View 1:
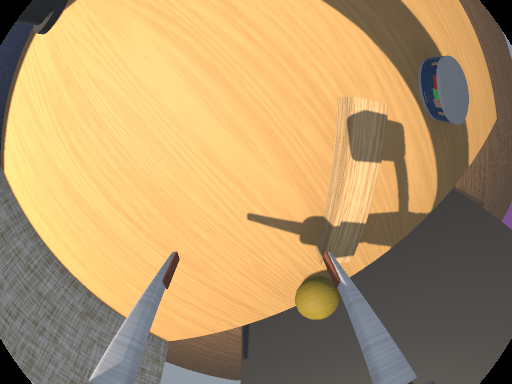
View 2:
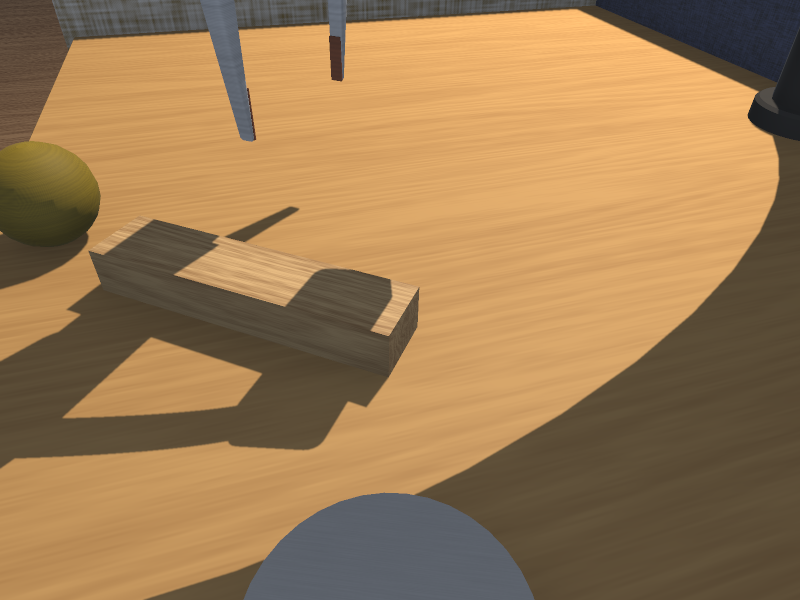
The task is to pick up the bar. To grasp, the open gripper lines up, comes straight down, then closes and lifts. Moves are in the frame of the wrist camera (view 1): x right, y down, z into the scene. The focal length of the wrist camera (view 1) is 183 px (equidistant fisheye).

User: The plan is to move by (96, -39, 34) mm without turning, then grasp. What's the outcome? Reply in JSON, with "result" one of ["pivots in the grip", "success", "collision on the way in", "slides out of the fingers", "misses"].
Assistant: {"result": "misses"}
